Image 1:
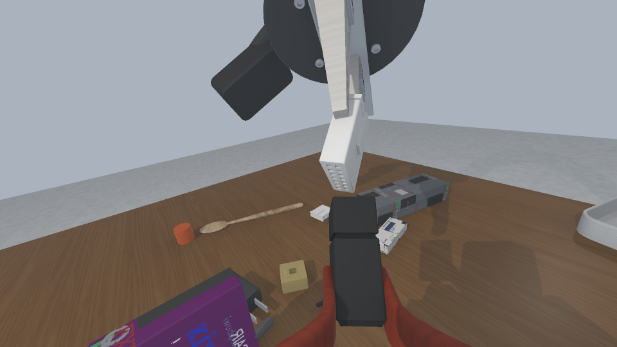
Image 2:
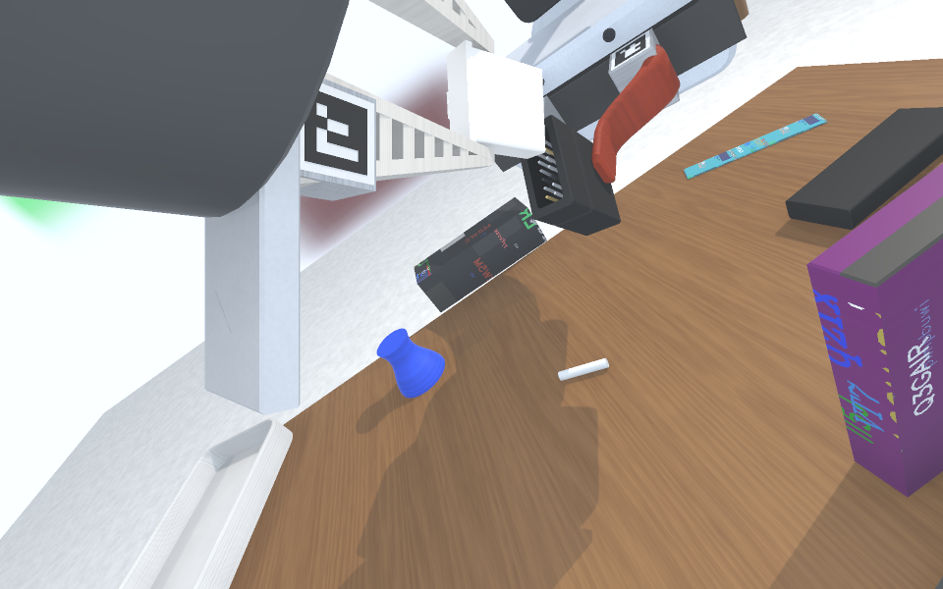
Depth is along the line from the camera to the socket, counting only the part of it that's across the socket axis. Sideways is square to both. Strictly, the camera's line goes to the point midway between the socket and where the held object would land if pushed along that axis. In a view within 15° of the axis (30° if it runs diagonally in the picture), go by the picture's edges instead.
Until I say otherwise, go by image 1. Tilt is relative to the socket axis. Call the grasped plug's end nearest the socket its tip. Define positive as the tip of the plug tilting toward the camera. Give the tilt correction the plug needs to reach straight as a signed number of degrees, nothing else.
-4.3
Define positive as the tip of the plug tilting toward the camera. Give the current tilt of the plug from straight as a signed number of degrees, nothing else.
4.3
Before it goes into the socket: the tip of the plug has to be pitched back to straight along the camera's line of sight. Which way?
Away from the lens
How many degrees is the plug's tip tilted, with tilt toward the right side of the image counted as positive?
-14.9°
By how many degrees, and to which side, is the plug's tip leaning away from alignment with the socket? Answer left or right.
14.9 degrees, left
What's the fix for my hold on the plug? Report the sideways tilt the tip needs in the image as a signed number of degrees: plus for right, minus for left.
14.9°
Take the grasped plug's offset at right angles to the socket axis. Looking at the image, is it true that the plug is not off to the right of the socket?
Yes
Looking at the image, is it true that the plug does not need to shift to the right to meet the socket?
No
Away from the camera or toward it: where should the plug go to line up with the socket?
Away from it
